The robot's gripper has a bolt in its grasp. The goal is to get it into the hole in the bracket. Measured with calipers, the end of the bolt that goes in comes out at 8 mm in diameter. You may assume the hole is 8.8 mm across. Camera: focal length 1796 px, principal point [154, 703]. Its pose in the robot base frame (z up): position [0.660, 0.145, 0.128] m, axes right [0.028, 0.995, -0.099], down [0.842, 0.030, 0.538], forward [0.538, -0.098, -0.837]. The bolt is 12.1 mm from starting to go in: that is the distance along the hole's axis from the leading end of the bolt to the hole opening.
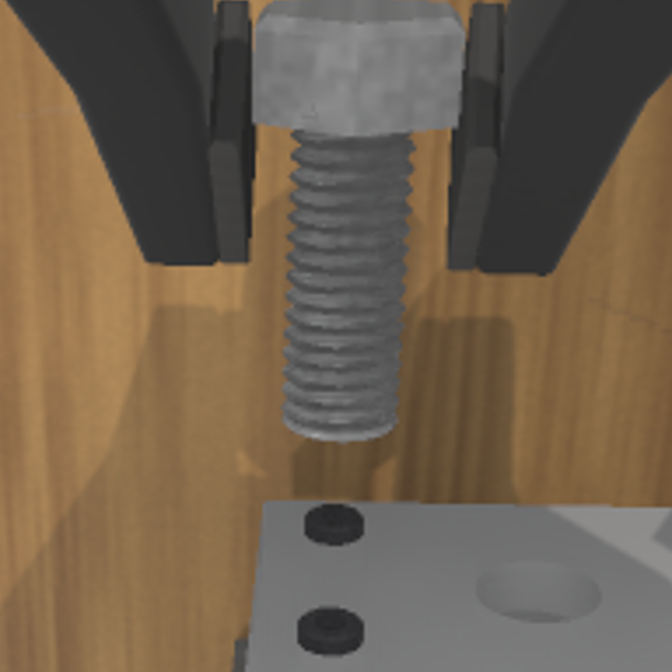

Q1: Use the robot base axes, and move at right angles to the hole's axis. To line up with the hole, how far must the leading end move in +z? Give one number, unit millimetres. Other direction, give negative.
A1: +1.0
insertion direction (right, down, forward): [0.03, 0.84, 0.54]

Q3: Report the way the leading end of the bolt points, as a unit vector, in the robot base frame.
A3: [1.00, -0.02, 0.07]
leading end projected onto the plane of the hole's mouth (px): [334, 579]

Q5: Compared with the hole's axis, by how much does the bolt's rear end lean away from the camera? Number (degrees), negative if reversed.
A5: +4

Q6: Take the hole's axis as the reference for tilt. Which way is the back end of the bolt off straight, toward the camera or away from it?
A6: Away from the camera, by 4°.
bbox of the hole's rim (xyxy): [474, 561, 602, 622]
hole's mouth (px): [537, 591]

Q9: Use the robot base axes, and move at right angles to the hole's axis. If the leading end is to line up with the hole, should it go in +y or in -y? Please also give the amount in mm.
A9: +y, 14.2 mm
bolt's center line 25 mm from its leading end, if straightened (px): [350, 37]
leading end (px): [338, 423]

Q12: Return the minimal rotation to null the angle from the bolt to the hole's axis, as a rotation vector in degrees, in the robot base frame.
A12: [0, 4, 1]

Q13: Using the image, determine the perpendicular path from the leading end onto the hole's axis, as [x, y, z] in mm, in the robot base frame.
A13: [0.0, 14.2, 1.0]

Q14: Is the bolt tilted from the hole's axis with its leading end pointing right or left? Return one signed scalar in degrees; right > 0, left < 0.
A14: -1

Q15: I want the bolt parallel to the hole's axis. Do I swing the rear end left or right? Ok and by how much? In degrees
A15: left, 1°
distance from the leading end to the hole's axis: 14.2 mm
